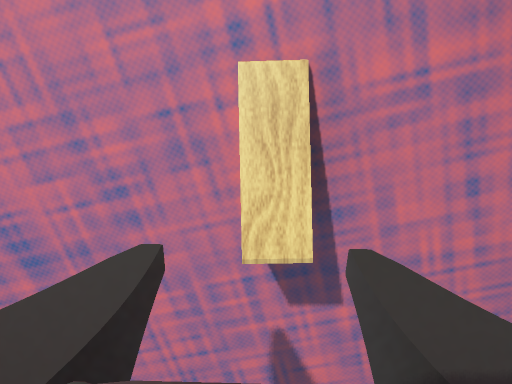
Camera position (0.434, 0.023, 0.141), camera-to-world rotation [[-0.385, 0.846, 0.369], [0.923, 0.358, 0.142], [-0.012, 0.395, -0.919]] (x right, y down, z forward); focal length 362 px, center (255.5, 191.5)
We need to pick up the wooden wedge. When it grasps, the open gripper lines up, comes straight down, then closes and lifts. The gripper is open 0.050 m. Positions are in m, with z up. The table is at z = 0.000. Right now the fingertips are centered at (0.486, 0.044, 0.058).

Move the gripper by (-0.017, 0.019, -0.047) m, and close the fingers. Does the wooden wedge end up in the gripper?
No.

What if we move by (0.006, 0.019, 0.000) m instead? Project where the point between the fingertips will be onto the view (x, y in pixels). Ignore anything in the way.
(307, 297)

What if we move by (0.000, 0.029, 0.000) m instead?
(350, 293)

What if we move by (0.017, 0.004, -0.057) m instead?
(249, 219)
